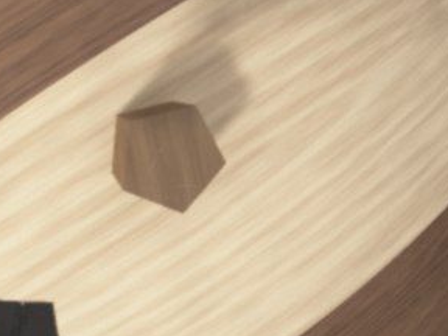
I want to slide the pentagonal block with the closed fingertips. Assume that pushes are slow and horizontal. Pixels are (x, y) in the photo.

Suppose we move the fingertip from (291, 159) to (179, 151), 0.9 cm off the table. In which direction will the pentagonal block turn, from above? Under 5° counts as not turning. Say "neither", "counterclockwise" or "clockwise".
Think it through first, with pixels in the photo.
In the photo, it goes mostly left.
The center of mass is at (162, 152). Projected to the push's height, it's at (157, 149).
The push's line passes through the center of mass.
Pushing left, through the center of mass, slides it with almost no turn.
Answer: neither
